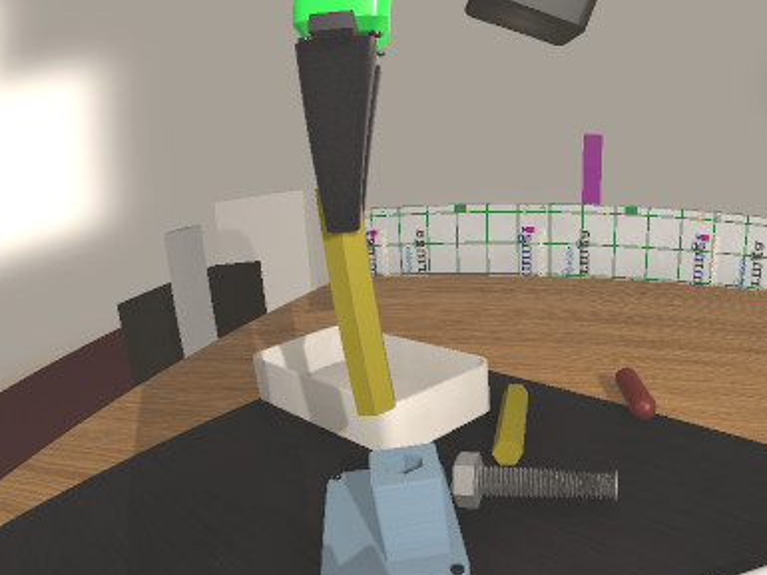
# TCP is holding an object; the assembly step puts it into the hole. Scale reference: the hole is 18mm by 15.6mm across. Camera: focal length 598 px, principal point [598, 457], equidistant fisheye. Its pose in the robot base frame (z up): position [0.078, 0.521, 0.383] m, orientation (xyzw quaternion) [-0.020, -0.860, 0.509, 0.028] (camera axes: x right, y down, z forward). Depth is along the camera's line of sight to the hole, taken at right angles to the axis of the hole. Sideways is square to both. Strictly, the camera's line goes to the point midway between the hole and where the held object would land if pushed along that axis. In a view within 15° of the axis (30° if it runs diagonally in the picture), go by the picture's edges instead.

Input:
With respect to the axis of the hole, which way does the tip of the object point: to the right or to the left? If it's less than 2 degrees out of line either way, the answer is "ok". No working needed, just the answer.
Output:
right
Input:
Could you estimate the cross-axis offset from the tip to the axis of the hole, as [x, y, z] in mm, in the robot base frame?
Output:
[-7.7, -1.7, 0.0]
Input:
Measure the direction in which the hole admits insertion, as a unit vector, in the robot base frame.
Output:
[0.00, 0.00, -1.00]
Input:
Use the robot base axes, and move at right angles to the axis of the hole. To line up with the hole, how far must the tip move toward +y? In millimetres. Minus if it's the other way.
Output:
-2
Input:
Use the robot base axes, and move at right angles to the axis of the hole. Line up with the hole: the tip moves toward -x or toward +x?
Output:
-x
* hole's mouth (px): [404, 463]
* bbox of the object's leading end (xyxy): [358, 399, 395, 416]
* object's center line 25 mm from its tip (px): [364, 348]
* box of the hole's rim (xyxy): [385, 454, 423, 473]
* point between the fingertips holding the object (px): [346, 230]
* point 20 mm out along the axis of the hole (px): [398, 420]
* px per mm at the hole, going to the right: 2.4
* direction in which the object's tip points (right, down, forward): [0.05, 0.87, 0.49]
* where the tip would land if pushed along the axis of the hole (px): [385, 465]
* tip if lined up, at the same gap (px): [396, 405]
